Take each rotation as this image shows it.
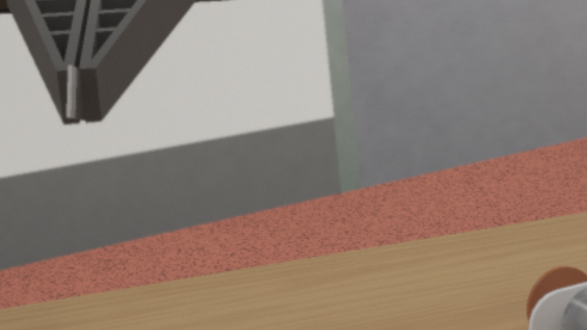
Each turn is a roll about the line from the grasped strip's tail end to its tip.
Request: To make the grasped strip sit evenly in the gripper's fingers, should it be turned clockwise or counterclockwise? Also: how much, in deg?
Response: 5° counterclockwise
